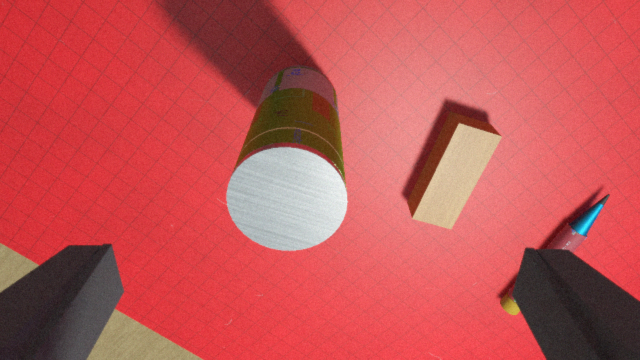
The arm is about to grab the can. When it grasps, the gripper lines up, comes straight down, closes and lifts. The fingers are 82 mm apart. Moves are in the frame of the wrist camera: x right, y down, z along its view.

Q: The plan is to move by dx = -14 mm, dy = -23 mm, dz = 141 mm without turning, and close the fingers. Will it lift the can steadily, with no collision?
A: Yes

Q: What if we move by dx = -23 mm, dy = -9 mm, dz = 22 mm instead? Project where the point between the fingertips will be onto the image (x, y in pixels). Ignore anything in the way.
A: (229, 218)

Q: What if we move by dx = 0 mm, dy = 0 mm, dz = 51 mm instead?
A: (320, 237)

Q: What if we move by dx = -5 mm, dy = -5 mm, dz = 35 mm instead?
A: (300, 228)

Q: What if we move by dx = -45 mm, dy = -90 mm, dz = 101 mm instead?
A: (215, 12)
